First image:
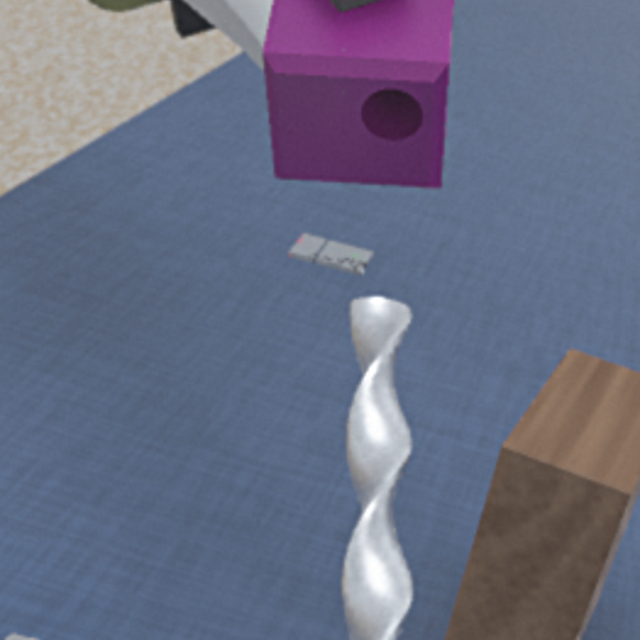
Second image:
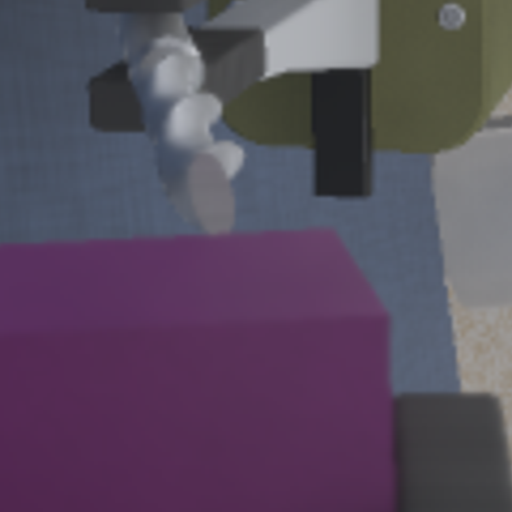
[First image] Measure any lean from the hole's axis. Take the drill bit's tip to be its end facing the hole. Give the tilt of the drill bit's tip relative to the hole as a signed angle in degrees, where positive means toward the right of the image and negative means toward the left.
-4°

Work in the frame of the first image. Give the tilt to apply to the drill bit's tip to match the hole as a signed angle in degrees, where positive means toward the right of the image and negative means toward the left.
+4°

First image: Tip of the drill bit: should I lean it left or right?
Right.

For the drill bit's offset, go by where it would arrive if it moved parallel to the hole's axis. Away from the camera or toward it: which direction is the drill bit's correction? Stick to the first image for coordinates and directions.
Away from the camera.

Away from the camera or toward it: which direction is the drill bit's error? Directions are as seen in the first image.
Toward the camera.

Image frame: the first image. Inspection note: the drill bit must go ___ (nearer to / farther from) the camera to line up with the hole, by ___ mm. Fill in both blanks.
Farther from, 5 mm

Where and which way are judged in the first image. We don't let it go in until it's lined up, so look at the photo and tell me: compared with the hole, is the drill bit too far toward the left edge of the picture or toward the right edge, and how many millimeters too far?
Toward the right edge, 2 mm

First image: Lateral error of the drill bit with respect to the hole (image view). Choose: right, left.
Right
